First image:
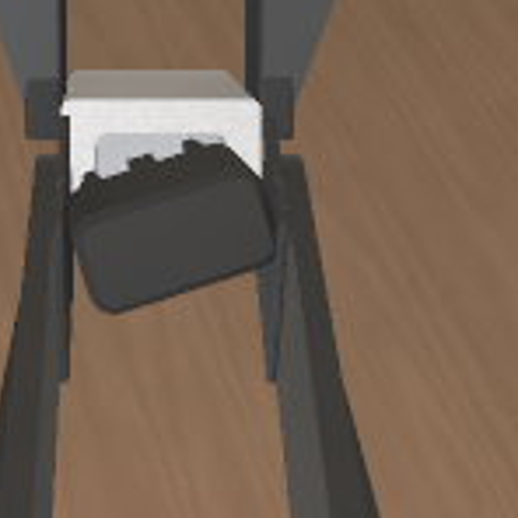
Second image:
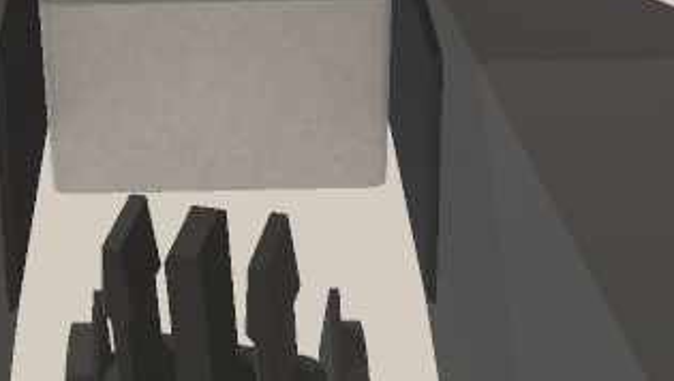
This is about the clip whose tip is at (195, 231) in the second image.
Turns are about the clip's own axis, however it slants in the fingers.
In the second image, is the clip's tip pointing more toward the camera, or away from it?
Toward
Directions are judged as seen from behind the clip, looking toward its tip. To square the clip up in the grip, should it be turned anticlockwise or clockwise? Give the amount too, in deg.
Clockwise, 17 degrees
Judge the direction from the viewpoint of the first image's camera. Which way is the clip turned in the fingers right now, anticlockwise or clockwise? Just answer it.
Anticlockwise
